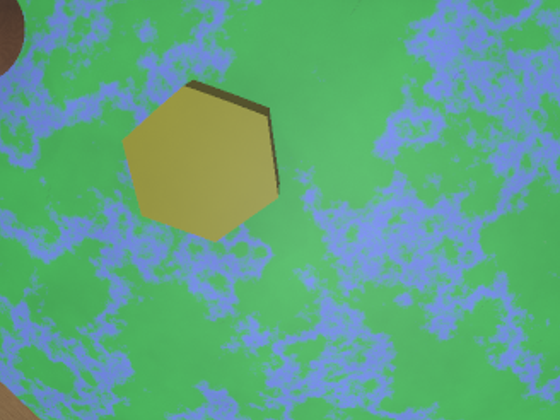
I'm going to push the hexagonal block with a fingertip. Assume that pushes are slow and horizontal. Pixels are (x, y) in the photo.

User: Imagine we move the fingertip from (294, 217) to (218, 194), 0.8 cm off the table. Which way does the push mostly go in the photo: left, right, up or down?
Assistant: left

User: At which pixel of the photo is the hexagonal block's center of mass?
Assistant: (203, 161)

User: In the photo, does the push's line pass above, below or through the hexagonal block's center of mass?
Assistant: Below it

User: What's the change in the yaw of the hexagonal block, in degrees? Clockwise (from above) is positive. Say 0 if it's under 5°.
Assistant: 19
